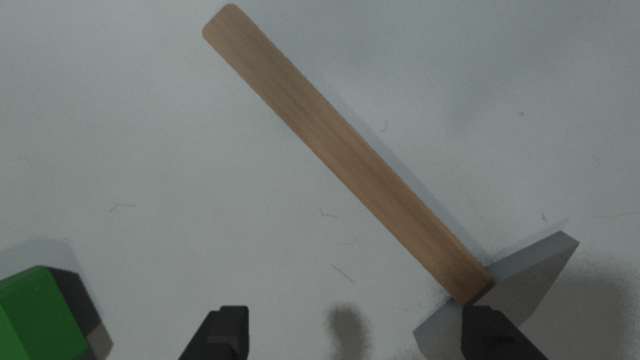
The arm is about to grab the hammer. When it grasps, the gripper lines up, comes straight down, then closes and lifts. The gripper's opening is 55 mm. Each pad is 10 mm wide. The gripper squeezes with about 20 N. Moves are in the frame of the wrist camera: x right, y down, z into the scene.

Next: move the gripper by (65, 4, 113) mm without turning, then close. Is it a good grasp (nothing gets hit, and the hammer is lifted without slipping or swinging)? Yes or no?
No

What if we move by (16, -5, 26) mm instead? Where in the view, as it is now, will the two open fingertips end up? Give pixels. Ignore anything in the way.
(312, 292) and (494, 292)

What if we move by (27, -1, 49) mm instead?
(344, 291) and (505, 291)

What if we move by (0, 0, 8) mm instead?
(252, 321) and (454, 321)

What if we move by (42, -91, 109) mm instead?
(373, 61) and (497, 61)

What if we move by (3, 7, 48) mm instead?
(273, 316) and (435, 316)

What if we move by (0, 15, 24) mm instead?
(258, 359) and (442, 358)

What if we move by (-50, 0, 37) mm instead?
(106, 300) and (277, 300)
